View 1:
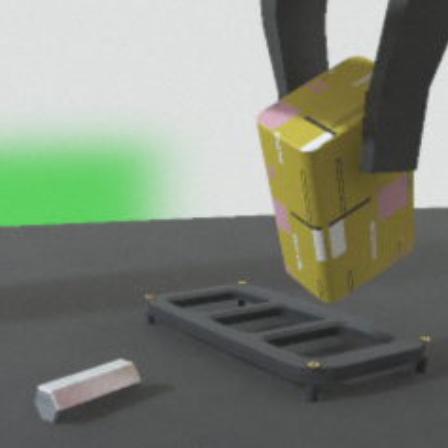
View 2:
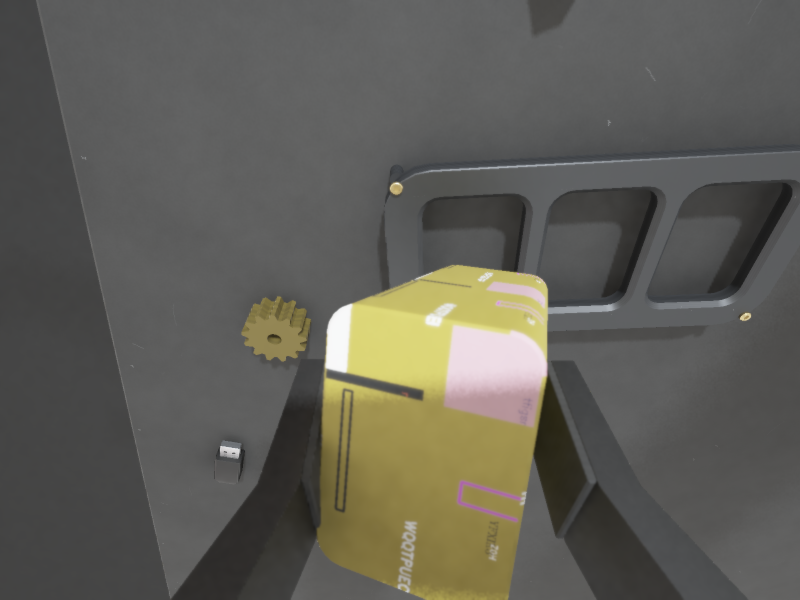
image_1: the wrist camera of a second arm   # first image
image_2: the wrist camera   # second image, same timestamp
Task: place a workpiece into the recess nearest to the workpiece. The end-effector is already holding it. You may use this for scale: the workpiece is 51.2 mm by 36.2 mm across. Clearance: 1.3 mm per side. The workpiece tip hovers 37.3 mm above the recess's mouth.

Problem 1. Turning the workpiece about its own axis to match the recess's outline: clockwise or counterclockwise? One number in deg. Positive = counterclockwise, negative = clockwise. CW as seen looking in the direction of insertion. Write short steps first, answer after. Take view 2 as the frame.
Across its tip, its midline runs from [433, 334] to [535, 353]
Matched to the recess, that would run from [433, 337] to [536, 349]
So it's rolled about 4° clockwise
Answer: 4
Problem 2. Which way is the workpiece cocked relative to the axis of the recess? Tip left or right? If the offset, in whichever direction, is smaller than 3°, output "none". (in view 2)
Right
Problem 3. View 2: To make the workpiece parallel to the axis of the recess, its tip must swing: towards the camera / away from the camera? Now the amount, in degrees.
Towards, 32°
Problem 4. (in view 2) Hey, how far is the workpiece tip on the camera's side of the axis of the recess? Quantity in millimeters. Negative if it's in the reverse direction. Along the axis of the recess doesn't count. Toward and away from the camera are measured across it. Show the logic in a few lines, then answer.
View 2: tip at [482, 343], recess at [471, 262]
View 1: tip at [348, 257], recess at [328, 338]
Let g be the gap along the axis, d the offset away from view 2's camera, and s the offset to the right in view 2
s ≈ -2.6 mm
In view 2 it looks 27.7 mm out along the axis: 0.57 g + 0.82 d + 0.01 s = 27.7
In view 1 it looks 37.2 mm out along the axis: 0.96 g + 0.23 d + 0.16 s = 37.2
Solving: g = 37.3 mm, d = 7.9 mm
Answer: -7.9
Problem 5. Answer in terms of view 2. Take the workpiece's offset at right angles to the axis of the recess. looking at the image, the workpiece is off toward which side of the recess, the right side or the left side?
the left side
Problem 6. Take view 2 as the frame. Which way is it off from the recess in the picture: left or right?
Left
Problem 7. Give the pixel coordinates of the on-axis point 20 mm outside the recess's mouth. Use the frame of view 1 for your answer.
[331, 296]
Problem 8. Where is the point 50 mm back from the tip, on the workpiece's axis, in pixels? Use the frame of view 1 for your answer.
[339, 165]
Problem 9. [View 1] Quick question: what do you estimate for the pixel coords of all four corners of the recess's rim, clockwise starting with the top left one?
[259, 337], [343, 321], [399, 338], [311, 358]
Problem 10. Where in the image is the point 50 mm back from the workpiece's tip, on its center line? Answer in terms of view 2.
[451, 399]
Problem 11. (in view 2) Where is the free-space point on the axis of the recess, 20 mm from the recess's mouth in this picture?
[479, 293]
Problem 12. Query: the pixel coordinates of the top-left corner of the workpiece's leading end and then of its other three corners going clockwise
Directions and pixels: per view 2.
[441, 264], [548, 278], [524, 422], [426, 399]
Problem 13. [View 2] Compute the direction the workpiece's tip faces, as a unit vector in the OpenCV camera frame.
[0.33, -0.16, 0.93]
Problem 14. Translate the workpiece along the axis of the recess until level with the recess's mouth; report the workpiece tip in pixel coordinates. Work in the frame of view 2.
[468, 279]
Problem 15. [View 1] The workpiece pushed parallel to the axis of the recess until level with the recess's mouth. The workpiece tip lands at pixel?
[342, 335]
